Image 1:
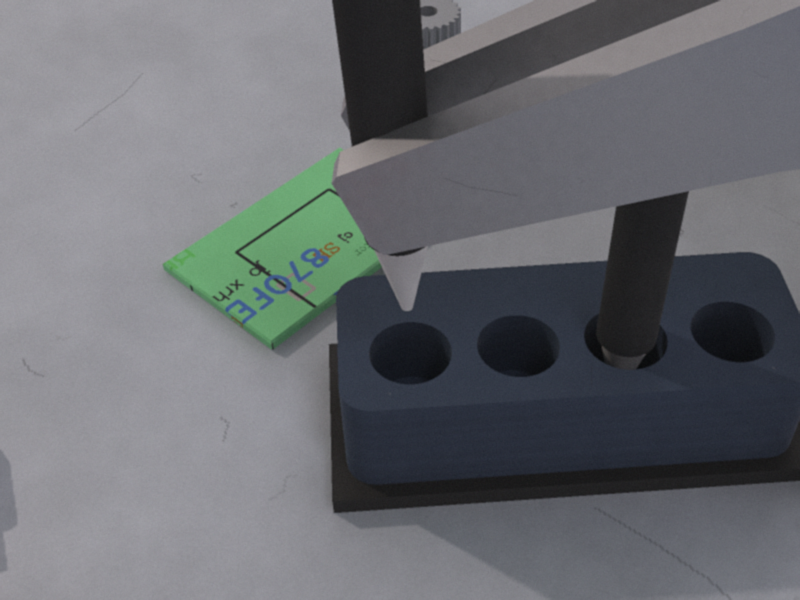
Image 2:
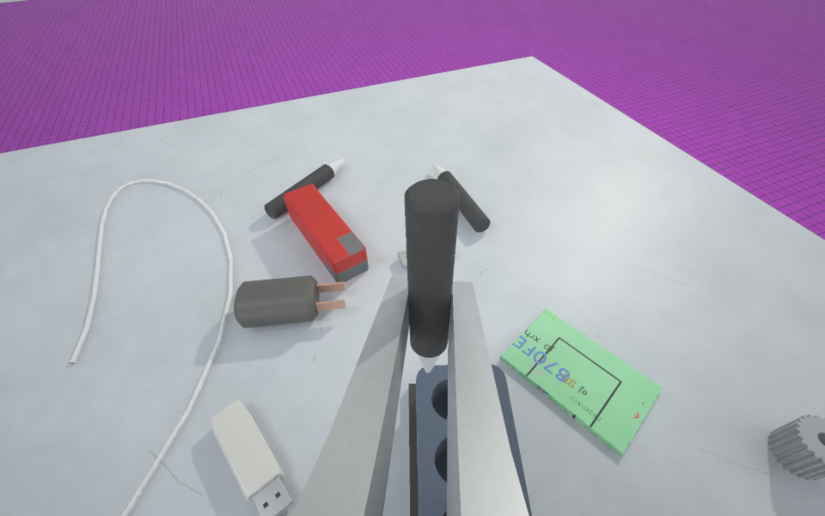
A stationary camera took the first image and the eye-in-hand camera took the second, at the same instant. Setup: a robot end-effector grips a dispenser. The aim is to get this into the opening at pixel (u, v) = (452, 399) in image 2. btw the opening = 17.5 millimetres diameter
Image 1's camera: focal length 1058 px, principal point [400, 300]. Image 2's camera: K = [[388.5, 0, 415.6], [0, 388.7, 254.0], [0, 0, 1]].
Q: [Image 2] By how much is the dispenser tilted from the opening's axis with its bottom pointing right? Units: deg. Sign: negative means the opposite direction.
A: +1.1
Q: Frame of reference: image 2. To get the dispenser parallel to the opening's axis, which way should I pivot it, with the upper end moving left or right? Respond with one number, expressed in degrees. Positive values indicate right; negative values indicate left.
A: +1.1
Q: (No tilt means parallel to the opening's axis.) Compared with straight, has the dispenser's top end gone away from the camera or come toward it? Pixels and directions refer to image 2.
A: Away
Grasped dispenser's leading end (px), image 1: [407, 307]
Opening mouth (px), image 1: [410, 352]
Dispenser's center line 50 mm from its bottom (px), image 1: [384, 83]
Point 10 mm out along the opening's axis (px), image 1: [409, 320]
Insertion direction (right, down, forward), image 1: [0.03, 0.70, 0.72]
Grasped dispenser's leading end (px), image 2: [428, 370]
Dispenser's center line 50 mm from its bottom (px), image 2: [430, 279]
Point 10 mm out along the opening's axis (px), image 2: [454, 389]
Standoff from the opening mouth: 25.0 mm
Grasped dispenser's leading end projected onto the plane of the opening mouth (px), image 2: [426, 397]
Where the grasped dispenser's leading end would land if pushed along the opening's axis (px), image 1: [409, 391]
